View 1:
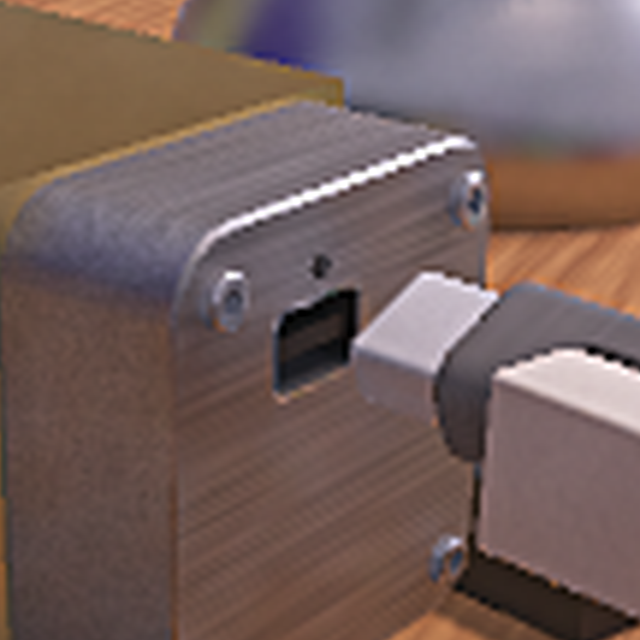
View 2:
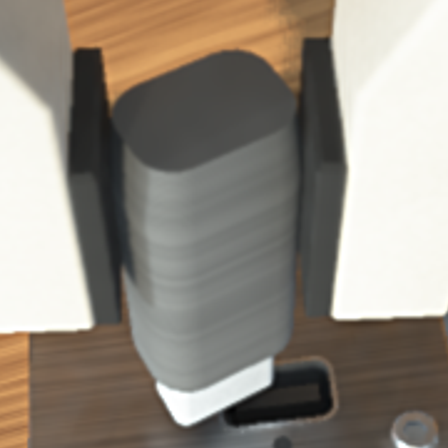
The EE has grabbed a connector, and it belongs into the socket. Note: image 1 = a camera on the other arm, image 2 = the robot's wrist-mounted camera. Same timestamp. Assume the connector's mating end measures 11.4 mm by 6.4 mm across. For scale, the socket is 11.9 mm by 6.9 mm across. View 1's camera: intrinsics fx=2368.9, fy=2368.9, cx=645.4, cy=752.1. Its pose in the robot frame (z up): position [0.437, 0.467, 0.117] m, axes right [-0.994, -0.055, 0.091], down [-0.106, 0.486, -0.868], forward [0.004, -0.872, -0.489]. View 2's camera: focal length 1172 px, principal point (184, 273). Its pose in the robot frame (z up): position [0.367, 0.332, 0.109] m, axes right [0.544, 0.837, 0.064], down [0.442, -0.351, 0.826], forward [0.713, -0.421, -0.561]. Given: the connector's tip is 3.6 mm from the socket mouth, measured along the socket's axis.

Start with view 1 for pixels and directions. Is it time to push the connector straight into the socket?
No. Swing the connector's back end 3° up in the image and 6° away from the camera, pivoting on its tip. Twist it 24° clockwise, as seen from its back end. Shift the connector 2.1 mm down in the image and 5.8 mm toward the camera. Then push it straight in.
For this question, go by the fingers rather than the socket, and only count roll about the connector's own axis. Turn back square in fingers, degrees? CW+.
+27°
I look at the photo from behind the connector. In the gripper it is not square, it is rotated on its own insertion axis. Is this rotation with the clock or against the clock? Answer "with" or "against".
against
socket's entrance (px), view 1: (317, 340)
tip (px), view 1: (395, 335)
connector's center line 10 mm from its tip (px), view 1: (490, 368)
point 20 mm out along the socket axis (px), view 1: (529, 399)
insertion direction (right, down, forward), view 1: [-0.89, -0.29, 0.36]
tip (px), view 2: (215, 382)
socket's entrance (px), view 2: (276, 393)
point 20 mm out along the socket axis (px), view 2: (256, 295)
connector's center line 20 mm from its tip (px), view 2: (210, 275)
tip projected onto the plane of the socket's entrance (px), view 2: (219, 397)
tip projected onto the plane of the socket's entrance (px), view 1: (359, 325)
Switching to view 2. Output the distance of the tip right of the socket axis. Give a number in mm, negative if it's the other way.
-6.1
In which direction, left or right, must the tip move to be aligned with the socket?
right
